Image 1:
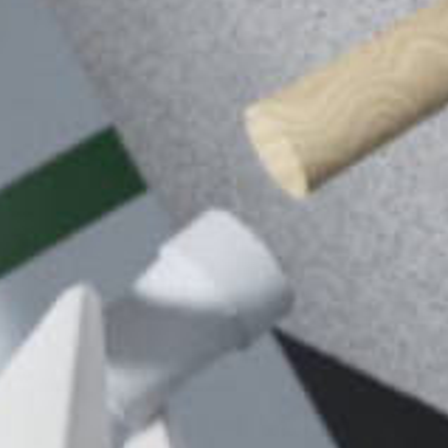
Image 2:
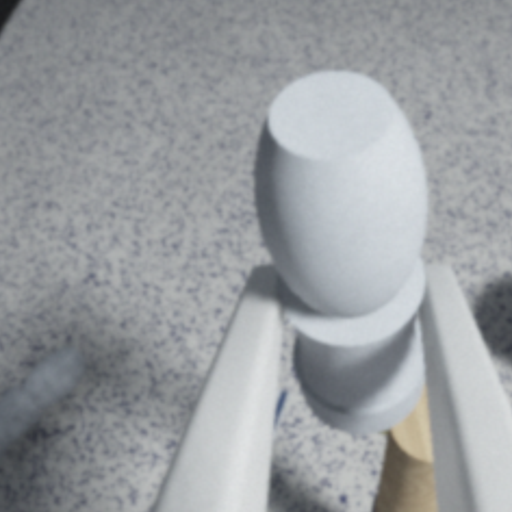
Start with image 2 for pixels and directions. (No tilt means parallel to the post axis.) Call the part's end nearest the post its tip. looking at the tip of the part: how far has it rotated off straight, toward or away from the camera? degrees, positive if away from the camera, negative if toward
+9°
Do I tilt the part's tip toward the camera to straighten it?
Yes.
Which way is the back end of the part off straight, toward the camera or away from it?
Toward the camera, by 9°.
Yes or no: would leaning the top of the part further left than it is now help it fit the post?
no
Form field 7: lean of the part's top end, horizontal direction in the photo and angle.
Left, 3°
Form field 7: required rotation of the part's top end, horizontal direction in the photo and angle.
Right, 3°
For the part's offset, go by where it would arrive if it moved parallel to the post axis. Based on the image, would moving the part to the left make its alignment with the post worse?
Yes
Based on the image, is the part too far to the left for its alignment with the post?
Yes
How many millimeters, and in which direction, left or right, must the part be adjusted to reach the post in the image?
15.7 mm, right
